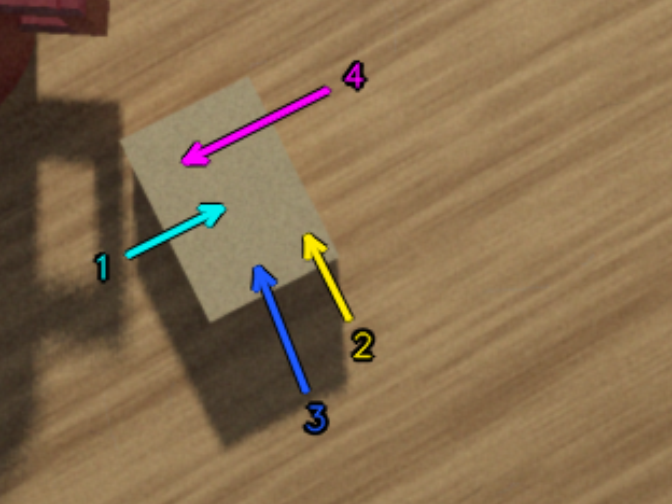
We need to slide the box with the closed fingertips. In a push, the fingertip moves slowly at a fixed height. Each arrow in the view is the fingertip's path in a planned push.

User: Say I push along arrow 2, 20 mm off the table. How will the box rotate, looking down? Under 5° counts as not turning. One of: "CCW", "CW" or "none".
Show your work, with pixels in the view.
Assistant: The push goes from (348, 318) to (307, 237).
In the view, it goes mostly up.
The center of mass is at (231, 199).
The push's line passes right of the center of mass.
Pushing up, right of the center of mass, turns it counterclockwise.
Answer: CCW
